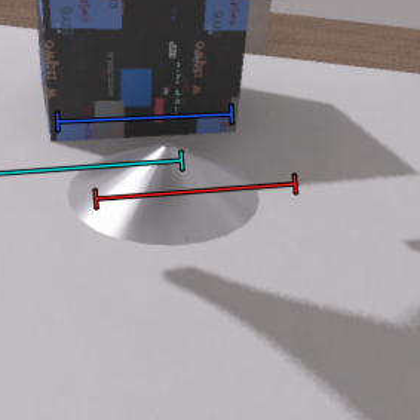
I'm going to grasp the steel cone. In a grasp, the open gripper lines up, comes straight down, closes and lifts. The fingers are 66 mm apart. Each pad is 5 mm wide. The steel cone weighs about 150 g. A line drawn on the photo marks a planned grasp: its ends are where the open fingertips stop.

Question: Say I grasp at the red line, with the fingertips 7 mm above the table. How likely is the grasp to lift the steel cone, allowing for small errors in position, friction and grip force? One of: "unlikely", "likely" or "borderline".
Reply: unlikely
